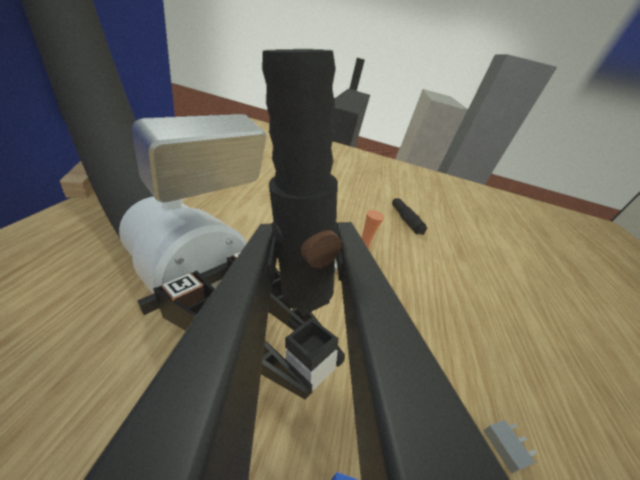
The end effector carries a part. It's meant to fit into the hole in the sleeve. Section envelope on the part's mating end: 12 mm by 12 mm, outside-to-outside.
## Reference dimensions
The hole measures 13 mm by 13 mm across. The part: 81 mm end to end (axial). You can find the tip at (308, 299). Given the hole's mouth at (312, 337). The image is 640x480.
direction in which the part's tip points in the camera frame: [0.01, 0.80, 0.60]
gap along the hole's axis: 23.7 mm
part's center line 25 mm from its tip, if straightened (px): (310, 245)
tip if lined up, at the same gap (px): (313, 296)
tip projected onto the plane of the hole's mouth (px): (307, 340)
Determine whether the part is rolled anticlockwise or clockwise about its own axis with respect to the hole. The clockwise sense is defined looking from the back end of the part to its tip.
clockwise
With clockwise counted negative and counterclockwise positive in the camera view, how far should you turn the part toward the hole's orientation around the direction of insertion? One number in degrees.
+15°
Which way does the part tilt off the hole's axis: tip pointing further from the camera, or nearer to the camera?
further
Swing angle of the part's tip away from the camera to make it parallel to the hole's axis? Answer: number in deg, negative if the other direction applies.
-7
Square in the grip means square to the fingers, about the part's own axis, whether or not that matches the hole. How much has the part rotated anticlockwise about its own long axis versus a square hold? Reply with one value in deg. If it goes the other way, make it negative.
29
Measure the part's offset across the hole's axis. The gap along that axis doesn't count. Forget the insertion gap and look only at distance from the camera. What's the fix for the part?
Move it away from the camera.
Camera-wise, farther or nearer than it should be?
Nearer
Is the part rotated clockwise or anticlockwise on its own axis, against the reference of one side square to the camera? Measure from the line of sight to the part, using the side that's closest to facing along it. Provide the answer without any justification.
anticlockwise
